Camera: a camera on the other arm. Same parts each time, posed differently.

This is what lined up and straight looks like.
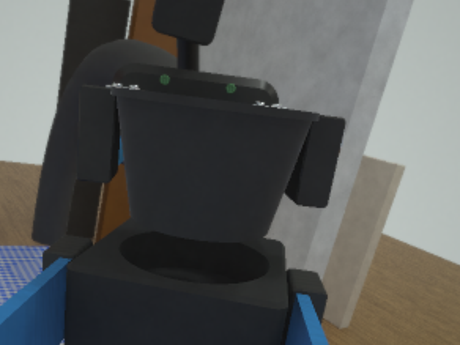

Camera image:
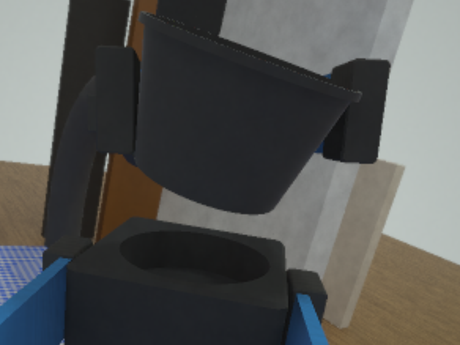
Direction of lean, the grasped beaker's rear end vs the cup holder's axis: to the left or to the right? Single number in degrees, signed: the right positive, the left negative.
12
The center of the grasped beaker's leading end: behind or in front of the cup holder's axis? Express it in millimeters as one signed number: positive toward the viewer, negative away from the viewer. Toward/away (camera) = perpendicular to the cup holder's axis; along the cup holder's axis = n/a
4.9
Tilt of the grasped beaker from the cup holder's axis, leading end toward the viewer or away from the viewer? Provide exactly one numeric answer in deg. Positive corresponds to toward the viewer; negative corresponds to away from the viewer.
-8
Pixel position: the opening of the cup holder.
[195, 253]

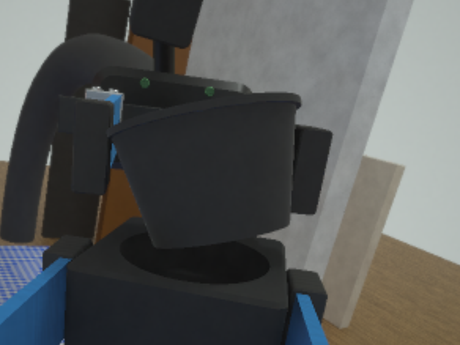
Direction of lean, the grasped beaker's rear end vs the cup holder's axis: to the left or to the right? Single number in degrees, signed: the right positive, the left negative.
-17
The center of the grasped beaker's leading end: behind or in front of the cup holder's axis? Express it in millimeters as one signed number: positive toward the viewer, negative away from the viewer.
-0.7
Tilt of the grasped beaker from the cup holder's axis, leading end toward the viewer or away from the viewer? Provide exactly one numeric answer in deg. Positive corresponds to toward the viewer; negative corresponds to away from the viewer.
10
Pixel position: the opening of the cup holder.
[195, 253]

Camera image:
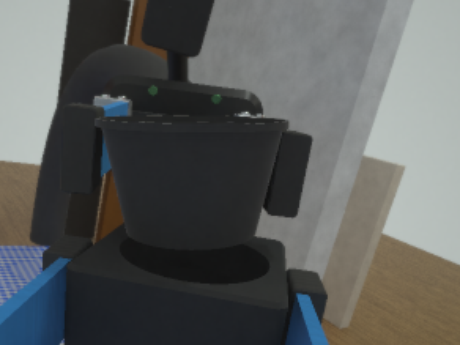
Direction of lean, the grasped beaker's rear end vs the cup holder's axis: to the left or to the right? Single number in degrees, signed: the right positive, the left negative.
-6
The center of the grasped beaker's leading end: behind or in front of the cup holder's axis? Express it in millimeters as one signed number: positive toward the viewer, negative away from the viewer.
-8.9
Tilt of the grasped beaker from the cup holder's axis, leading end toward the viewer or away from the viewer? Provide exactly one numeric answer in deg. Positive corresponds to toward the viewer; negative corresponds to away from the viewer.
0
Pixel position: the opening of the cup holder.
[195, 253]

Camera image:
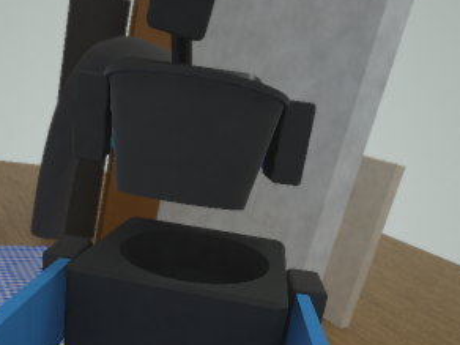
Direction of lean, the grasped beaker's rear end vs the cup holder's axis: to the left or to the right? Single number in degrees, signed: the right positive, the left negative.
2
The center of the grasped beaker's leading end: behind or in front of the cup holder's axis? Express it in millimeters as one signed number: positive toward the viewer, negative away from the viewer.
-11.6
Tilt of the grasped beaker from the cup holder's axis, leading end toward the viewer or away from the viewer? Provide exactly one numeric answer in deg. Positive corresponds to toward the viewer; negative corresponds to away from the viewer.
9
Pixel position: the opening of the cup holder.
[195, 253]

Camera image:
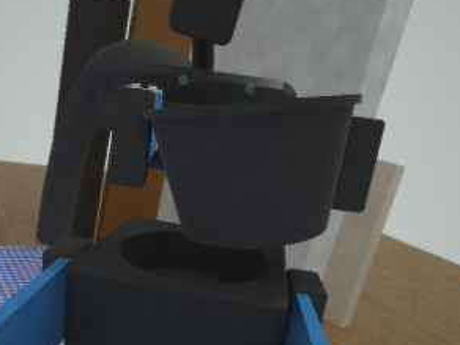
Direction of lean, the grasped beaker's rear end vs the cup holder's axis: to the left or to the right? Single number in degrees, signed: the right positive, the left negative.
-11
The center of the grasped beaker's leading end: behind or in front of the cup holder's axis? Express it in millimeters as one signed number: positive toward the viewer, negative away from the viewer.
2.1
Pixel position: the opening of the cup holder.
[195, 253]
